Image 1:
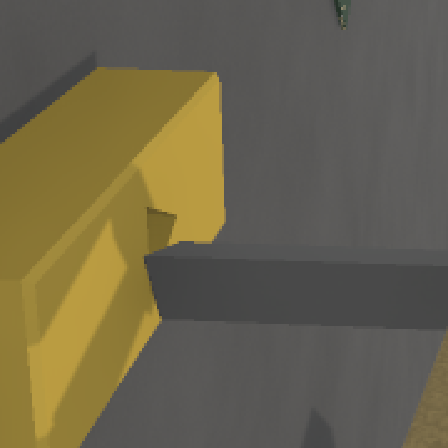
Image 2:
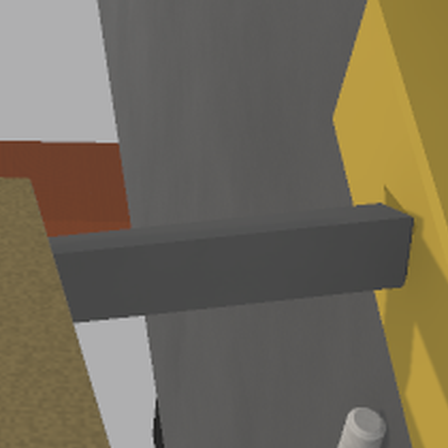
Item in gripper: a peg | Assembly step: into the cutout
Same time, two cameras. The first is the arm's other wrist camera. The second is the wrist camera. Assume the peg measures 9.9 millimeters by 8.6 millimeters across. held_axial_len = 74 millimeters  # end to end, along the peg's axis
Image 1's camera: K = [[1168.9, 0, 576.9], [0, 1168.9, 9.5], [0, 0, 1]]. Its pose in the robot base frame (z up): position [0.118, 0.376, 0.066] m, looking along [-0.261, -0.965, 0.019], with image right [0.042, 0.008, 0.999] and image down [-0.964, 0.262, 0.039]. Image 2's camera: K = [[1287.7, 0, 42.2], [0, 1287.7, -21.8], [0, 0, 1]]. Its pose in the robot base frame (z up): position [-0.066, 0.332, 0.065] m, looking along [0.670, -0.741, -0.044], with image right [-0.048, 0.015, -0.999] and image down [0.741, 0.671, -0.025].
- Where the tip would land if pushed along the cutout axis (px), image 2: (408,235)
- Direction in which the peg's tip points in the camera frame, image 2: [0.99, -0.09, 0.08]
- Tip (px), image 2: (402,234)
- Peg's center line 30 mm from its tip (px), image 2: (133,263)
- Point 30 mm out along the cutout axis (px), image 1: (402,248)
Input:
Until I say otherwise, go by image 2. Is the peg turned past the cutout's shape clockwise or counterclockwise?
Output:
counterclockwise
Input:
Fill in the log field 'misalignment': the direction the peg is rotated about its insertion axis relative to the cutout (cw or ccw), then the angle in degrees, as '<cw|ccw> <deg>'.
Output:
ccw 13
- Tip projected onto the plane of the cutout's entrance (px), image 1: (153,271)
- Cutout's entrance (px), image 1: (158,239)
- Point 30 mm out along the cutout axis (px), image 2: (133,229)
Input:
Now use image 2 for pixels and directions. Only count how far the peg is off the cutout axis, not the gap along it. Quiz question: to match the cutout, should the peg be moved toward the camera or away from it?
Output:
Away from it
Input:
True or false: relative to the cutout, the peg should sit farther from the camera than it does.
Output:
True
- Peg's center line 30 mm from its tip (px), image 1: (400,280)
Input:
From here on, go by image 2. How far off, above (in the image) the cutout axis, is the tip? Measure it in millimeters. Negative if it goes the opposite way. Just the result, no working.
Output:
-0.1
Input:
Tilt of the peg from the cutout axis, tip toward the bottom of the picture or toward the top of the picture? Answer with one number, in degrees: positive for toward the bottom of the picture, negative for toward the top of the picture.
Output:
-7
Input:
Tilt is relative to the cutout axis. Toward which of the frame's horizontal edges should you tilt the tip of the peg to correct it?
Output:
Toward the bottom edge
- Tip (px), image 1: (158,271)
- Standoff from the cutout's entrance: 0.7 mm
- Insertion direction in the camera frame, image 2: [1.00, 0.03, 0.04]
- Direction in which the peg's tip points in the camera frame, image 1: [-1.00, -0.01, 0.10]
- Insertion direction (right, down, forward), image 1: [-1.00, -0.04, -0.02]
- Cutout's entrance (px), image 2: (397,233)
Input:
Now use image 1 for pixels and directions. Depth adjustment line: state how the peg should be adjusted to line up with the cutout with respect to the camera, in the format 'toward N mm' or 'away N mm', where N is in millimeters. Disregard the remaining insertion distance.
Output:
away 0.8 mm
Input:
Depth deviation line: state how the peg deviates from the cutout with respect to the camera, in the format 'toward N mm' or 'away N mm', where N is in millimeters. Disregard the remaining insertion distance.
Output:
toward 0.8 mm
